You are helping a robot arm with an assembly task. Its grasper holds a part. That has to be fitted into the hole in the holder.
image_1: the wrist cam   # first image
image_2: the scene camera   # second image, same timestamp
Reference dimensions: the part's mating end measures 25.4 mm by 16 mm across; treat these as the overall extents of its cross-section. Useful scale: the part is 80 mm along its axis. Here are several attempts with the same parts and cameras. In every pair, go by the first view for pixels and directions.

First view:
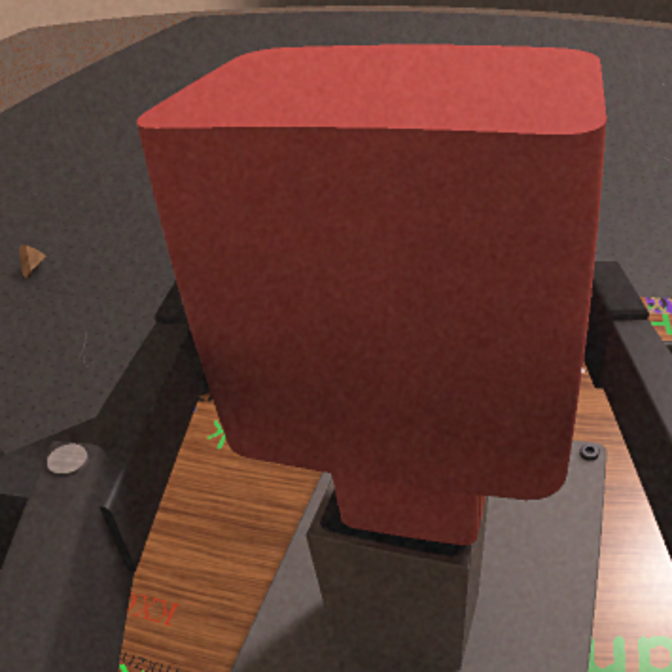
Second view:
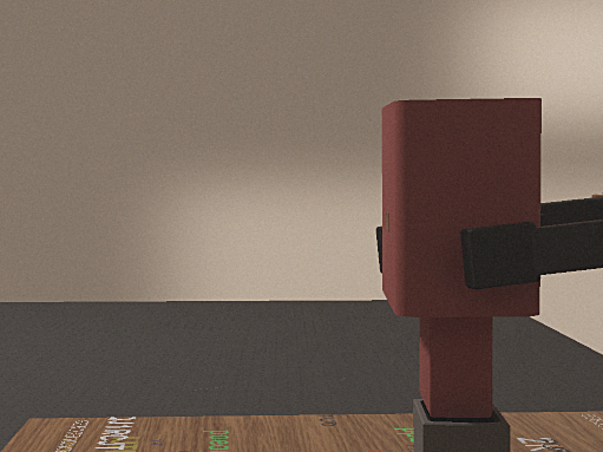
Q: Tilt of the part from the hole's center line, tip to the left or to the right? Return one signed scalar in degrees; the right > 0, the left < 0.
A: 2.0
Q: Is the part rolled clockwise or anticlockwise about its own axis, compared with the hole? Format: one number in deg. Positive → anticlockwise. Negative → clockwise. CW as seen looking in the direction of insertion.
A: 1.3
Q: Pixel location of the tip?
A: [416, 505]

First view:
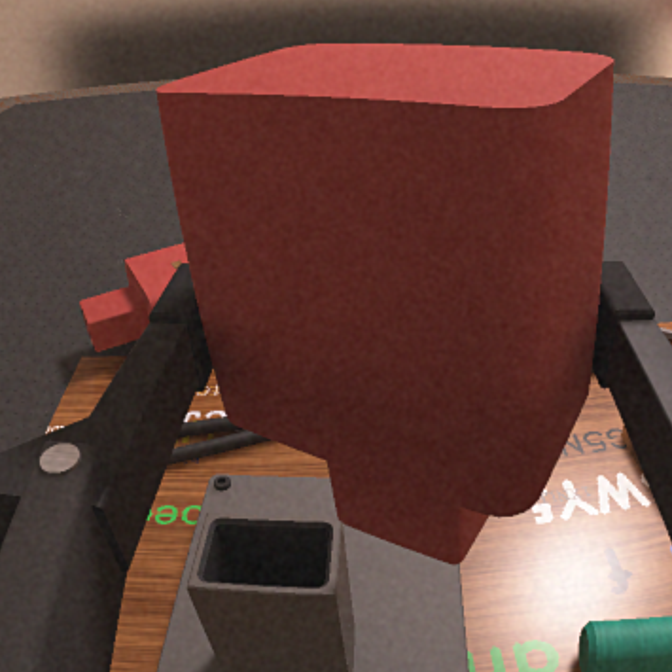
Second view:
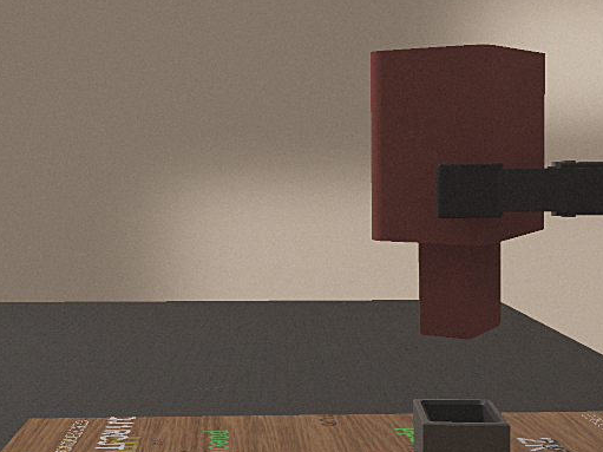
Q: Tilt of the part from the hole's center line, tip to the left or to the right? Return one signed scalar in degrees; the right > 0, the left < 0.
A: 3.1
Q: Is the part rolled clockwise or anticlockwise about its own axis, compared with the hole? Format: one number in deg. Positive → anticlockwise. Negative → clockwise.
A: -28.7
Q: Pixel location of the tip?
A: [416, 516]

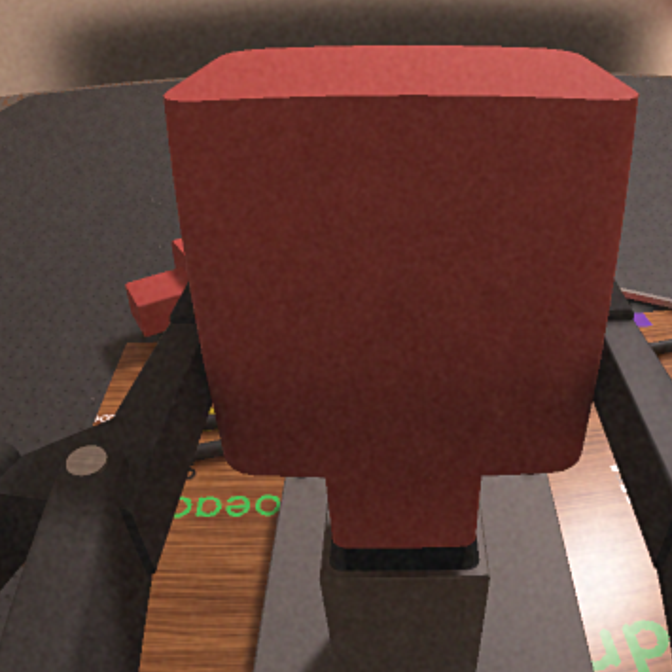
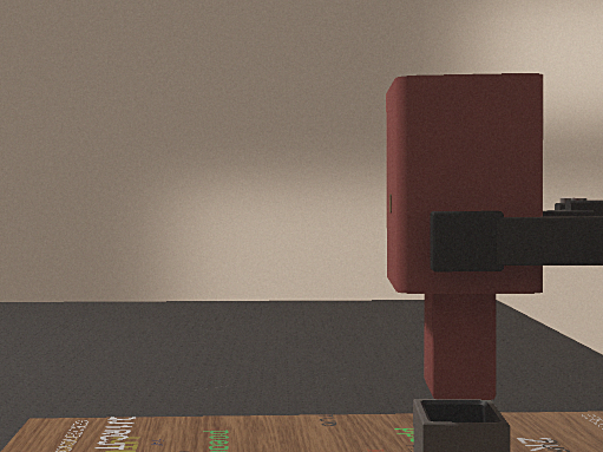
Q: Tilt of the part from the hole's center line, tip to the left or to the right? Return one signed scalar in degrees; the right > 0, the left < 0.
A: 0.0
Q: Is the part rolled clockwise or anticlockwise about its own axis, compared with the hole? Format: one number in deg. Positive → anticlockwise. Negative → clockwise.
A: 0.0
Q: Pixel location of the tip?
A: [403, 516]

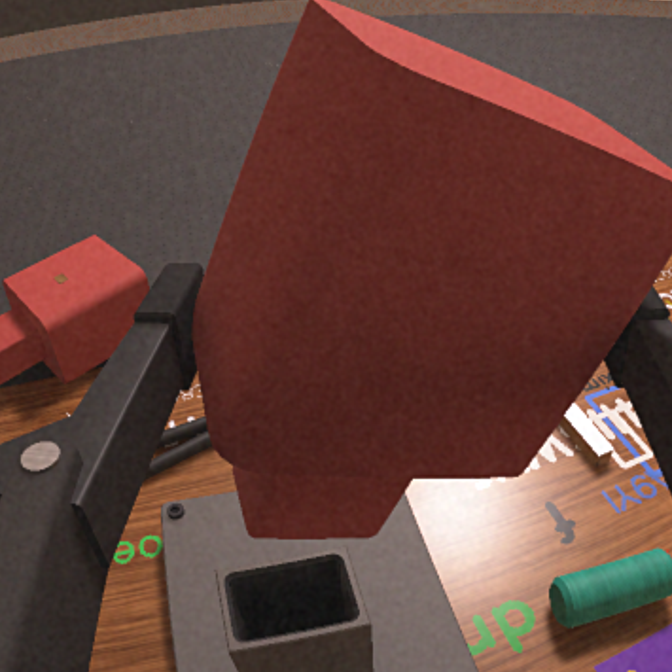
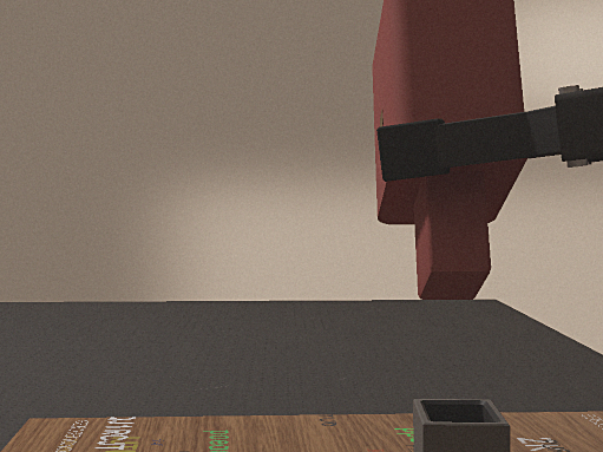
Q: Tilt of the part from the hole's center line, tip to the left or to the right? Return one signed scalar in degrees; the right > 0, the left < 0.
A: -23.8
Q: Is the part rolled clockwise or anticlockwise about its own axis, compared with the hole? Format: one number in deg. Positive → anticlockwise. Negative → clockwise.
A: 3.3
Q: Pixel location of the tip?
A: [303, 505]

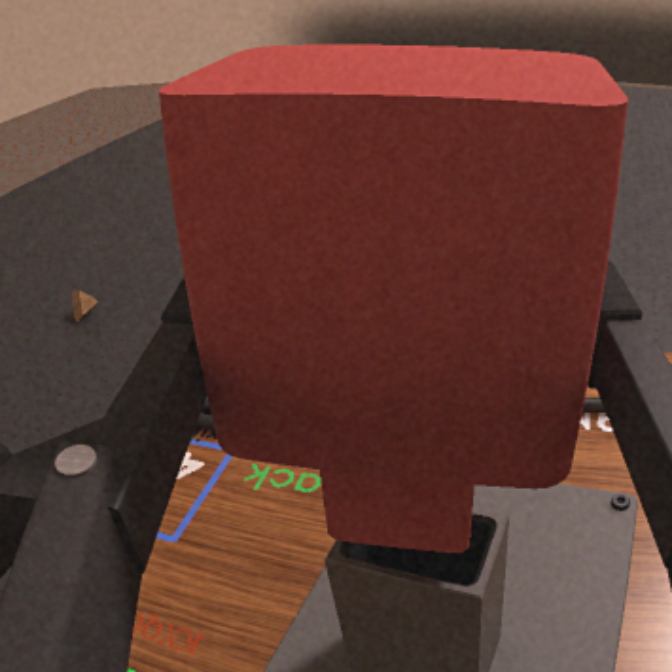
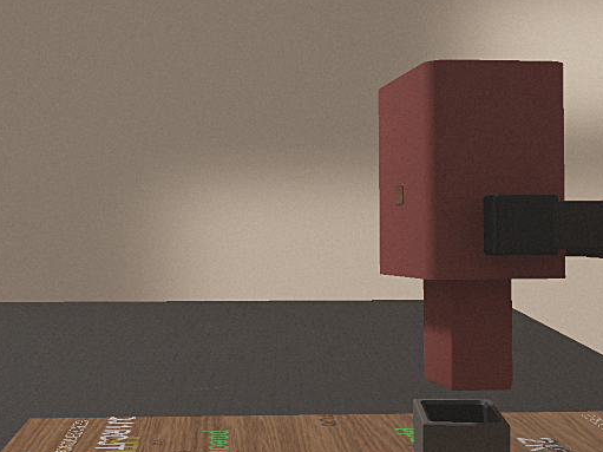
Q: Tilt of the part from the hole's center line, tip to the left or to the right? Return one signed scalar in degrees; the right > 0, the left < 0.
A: -2.8
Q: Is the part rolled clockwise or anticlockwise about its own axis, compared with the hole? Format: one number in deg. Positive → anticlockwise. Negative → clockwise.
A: 11.7
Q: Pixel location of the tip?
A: [402, 516]
